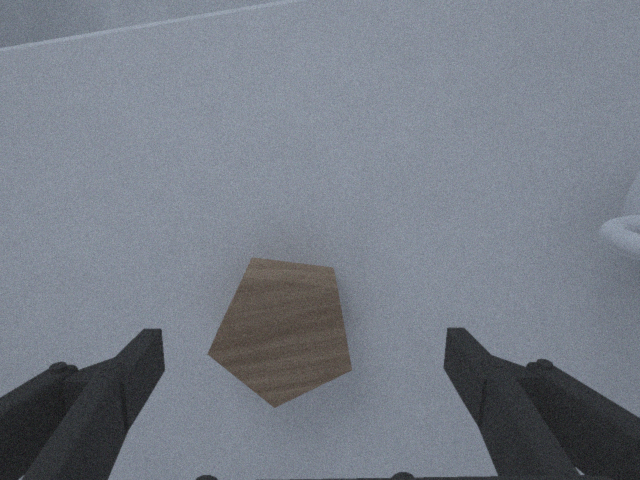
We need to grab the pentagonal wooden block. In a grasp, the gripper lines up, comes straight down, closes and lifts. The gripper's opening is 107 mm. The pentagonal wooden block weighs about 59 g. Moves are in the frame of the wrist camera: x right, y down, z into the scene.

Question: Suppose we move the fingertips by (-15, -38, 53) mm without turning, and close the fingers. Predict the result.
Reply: A finger catches its edge, and pushes it aside.

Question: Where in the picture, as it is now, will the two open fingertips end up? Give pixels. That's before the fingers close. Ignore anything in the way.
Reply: (171, 246) and (384, 246)

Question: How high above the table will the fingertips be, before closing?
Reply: 7 mm

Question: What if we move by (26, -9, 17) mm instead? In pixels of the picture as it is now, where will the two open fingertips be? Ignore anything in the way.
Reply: (241, 318) and (495, 317)

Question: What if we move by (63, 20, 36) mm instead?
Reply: (328, 373) and (556, 371)
